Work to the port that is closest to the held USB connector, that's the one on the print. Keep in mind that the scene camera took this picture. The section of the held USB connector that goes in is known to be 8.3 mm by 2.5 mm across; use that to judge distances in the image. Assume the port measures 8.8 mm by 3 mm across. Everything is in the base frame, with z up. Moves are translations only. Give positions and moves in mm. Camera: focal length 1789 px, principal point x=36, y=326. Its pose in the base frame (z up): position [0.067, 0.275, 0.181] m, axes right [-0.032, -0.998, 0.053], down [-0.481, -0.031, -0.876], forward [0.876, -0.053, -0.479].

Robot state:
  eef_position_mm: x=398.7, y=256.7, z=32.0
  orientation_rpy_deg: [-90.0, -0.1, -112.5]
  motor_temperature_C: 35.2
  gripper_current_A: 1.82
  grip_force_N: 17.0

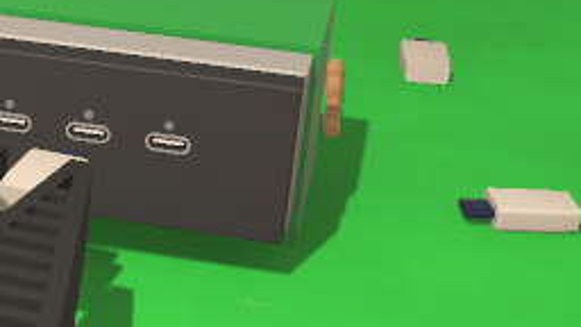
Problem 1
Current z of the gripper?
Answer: 32.0
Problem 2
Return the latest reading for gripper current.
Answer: 1.82 A
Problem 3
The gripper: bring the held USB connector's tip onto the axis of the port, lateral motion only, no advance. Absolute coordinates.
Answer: x=398.6, y=256.2, z=31.0
